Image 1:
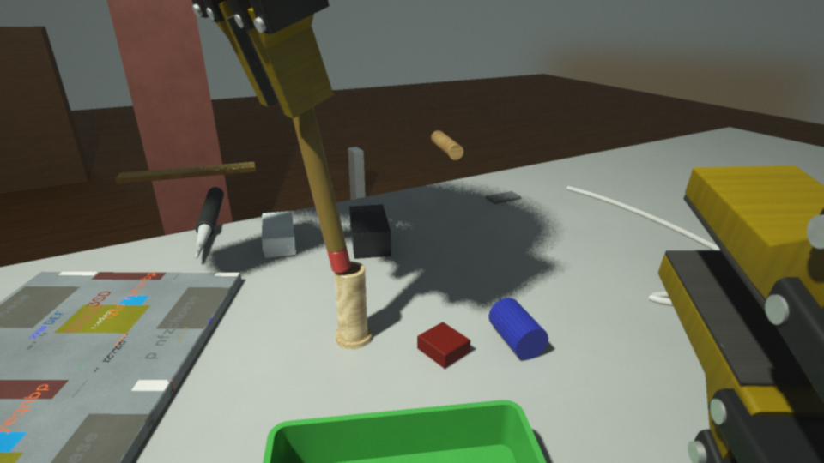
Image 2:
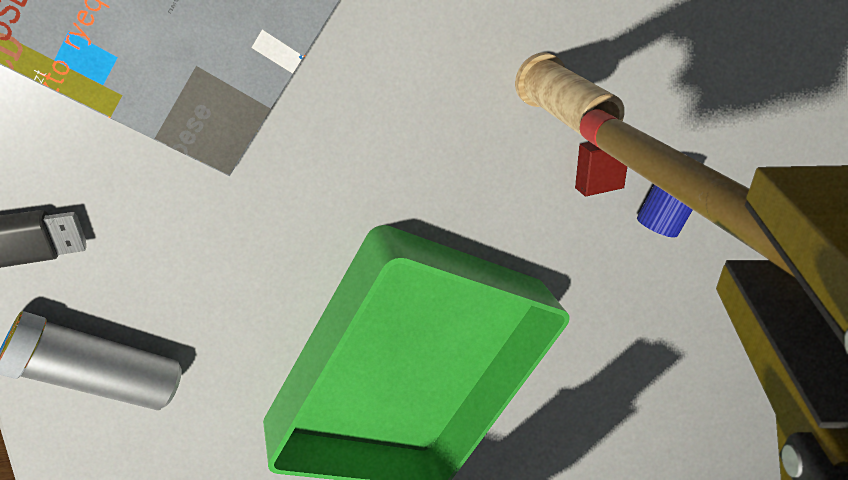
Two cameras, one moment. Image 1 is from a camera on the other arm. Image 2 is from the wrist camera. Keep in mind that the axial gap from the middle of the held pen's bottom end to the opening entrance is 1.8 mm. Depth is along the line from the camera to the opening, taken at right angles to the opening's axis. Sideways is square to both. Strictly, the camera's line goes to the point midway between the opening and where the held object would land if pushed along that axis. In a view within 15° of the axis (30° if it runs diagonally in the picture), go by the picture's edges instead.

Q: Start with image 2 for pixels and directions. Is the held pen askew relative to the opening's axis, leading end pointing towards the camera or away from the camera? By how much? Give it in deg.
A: Away, 9°
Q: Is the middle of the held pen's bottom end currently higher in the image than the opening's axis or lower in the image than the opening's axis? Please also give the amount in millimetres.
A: Lower, 3 mm
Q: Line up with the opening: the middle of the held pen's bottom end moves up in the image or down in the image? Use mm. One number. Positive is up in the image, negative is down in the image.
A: +3
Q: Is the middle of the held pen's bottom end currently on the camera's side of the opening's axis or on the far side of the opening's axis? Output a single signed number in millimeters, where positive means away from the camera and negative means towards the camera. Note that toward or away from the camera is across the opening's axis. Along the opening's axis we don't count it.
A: -4
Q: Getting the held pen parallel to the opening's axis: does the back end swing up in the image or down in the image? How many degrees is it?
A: Down, 1°
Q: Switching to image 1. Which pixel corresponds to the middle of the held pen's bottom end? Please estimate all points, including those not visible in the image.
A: [341, 268]
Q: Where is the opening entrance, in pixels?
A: [349, 268]
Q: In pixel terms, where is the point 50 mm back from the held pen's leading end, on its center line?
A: [319, 177]
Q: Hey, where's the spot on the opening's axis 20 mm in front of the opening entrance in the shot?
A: [347, 234]
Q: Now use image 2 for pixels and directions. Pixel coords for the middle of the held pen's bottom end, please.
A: [593, 124]
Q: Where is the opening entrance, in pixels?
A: [603, 119]
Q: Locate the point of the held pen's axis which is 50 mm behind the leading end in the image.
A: [683, 177]
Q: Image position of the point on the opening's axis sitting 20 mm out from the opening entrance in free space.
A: [640, 142]
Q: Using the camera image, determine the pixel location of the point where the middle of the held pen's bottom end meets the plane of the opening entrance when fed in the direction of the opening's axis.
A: [590, 122]
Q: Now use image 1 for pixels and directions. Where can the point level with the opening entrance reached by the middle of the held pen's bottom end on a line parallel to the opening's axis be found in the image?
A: [341, 271]
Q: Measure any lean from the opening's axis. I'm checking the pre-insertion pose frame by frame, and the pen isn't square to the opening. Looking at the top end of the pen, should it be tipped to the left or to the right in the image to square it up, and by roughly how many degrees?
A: To the right, about 9°
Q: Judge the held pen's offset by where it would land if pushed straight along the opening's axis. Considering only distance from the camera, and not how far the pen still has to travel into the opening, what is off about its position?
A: It is too close to the camera
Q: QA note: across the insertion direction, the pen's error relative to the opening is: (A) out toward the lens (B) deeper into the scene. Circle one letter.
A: A
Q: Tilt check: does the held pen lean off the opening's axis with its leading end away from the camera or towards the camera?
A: Towards
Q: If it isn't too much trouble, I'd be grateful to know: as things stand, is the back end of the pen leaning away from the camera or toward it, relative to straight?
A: Away
